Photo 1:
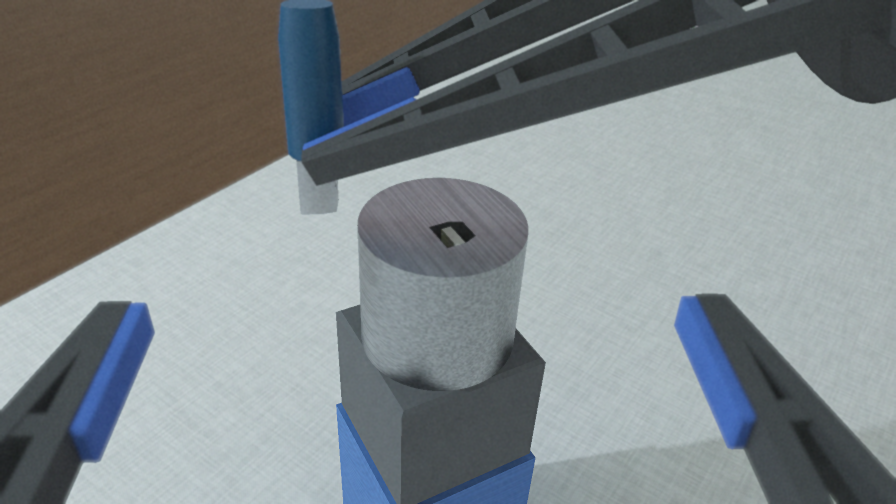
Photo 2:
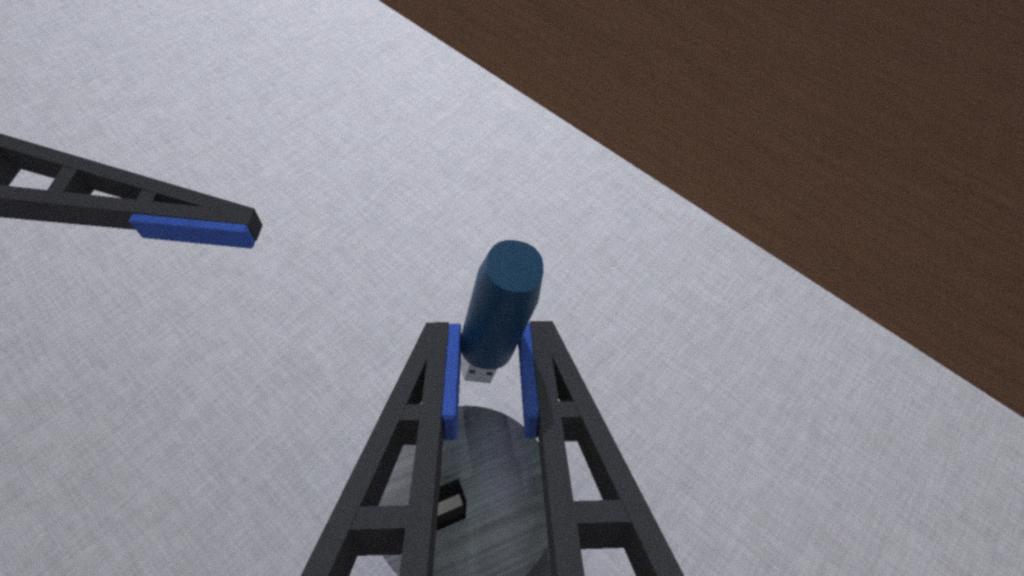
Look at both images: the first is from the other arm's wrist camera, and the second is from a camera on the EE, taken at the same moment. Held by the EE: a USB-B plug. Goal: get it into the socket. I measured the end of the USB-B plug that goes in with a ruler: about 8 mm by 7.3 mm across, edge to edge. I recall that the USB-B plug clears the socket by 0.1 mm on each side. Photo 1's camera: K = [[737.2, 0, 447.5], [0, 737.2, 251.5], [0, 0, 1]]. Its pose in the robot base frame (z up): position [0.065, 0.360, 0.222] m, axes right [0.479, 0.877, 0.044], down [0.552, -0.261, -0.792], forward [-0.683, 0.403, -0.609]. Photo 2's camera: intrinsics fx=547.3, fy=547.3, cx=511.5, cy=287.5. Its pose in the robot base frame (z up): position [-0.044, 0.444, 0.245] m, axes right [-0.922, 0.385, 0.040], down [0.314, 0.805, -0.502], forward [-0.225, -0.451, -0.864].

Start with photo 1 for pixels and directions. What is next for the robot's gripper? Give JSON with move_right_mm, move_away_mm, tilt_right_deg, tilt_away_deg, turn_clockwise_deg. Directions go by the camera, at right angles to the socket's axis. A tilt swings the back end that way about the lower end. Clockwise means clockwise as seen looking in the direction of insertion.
{"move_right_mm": 27.9, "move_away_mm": -4.7, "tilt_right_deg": 1, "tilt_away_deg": -9, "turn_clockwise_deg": -25}
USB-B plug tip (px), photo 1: (320, 206)
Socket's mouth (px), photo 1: (453, 232)
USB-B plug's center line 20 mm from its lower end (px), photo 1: (314, 114)
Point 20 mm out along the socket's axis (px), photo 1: (458, 149)
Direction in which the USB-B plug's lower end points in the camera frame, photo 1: [-0.02, 0.87, 0.48]
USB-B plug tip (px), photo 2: (478, 366)
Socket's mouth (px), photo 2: (445, 505)
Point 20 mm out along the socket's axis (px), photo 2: (437, 485)
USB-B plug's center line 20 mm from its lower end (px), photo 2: (493, 325)
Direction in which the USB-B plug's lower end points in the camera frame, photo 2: [-0.19, 0.50, 0.85]
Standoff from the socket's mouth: 3.5 mm
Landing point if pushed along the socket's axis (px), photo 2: (478, 372)
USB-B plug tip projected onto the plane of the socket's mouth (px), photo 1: (321, 220)
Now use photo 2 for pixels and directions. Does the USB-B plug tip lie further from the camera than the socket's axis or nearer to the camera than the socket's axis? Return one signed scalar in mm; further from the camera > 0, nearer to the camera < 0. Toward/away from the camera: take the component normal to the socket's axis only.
+26.2
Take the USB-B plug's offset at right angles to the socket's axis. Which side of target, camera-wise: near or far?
Far.
